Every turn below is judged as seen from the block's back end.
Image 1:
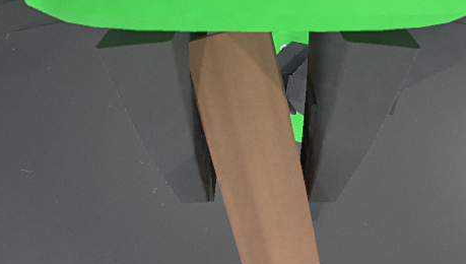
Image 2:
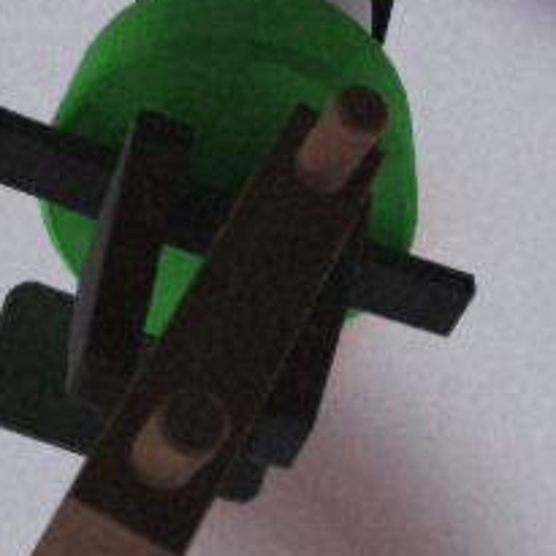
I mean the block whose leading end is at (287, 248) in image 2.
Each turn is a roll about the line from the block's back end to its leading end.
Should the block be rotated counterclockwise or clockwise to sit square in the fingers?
Clockwise
